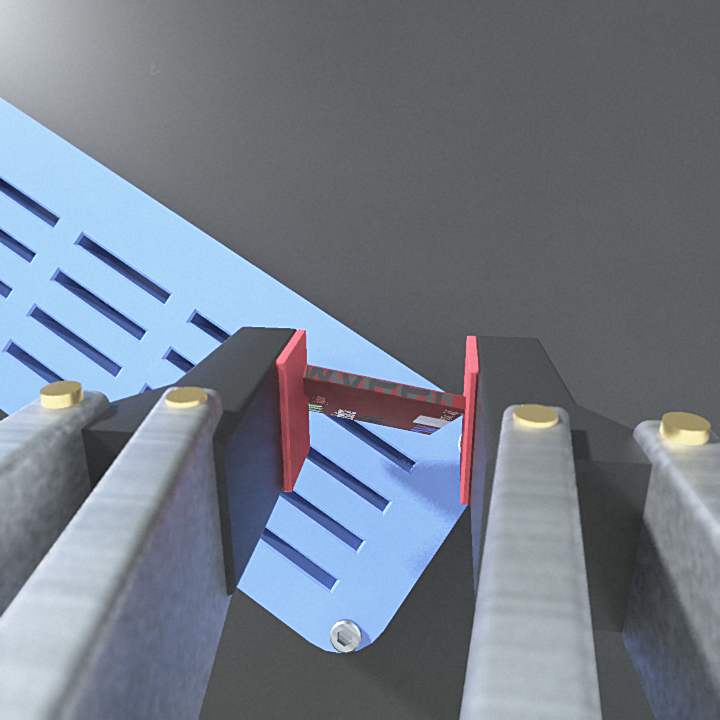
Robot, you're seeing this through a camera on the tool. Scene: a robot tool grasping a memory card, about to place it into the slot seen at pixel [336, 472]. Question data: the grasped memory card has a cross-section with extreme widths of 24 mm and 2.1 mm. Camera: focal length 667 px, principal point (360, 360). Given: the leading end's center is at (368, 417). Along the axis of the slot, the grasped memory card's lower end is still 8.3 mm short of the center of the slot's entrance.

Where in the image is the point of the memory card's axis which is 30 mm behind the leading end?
(385, 390)

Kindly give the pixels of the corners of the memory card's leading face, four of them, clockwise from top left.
(307, 399), (431, 424), (429, 435), (304, 410)

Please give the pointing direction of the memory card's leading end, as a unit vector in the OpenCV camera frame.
[-0.07, 0.22, 0.97]

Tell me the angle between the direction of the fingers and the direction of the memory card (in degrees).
36°

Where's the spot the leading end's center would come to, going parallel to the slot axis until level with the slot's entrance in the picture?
(372, 417)

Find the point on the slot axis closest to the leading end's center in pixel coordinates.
(329, 475)

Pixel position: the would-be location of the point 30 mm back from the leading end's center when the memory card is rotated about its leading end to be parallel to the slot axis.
(345, 418)

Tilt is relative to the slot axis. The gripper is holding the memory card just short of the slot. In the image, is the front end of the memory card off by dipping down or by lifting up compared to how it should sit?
down

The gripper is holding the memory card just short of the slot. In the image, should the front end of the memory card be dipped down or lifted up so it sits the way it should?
up

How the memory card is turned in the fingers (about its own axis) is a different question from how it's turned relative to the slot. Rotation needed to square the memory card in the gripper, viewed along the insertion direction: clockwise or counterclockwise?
Counterclockwise

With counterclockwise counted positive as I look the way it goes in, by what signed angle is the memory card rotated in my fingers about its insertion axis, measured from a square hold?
-7°

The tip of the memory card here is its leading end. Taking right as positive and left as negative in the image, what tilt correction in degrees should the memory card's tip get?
11°

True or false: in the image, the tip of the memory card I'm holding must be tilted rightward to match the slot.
True

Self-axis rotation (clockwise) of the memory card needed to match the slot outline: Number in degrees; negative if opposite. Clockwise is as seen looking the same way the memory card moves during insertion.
+23

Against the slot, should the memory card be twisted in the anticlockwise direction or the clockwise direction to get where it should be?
clockwise

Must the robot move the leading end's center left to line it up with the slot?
yes

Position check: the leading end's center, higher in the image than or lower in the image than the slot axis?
higher
